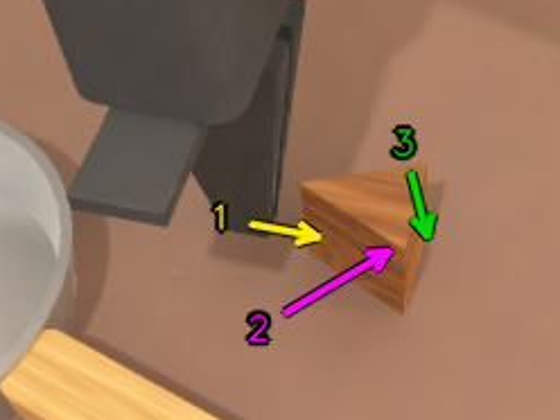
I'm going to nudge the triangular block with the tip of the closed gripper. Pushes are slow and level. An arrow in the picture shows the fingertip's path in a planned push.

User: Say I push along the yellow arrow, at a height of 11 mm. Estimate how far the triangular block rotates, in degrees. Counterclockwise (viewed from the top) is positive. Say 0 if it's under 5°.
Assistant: 0
